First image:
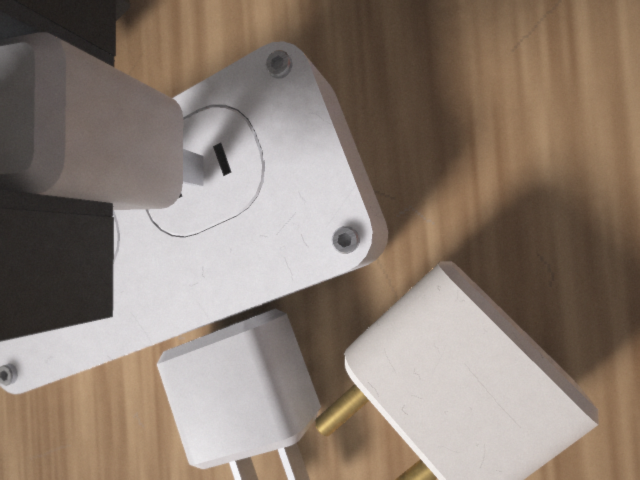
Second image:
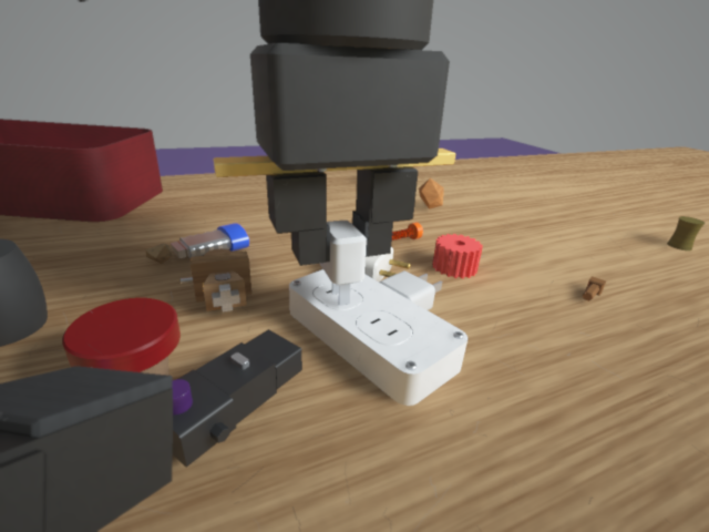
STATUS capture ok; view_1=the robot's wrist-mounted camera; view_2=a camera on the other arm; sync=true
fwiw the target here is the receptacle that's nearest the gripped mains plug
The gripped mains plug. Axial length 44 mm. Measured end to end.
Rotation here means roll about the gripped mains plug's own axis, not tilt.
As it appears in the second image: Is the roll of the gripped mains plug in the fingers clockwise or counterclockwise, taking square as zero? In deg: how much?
0°
